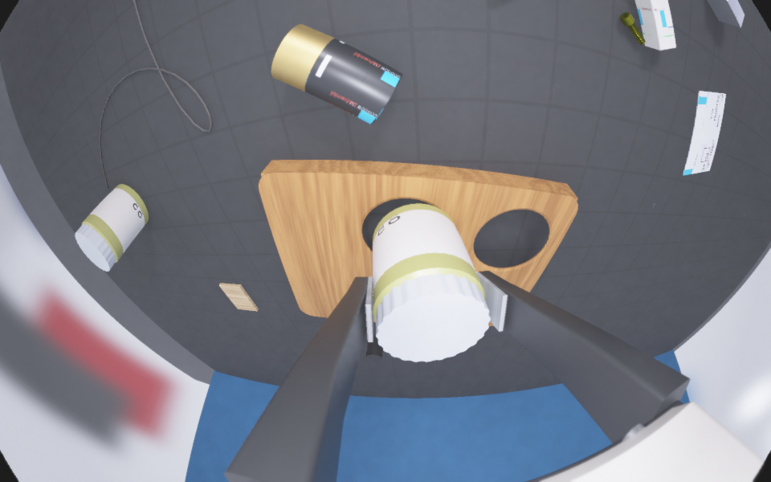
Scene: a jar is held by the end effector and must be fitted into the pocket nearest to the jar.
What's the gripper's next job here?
Swing the jar's tail end 6° left and 9° farther from the camera, pivoting on its leading end. Shift the jar 6.7 mm left. Then guide it straight in.
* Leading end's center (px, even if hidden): (415, 240)
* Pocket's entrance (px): (405, 235)
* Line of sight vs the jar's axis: 36°
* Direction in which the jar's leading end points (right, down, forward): [-0.04, -0.57, 0.82]
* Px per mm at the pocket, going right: 1.4
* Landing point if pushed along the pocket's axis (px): (414, 234)
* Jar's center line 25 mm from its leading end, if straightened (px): (415, 267)
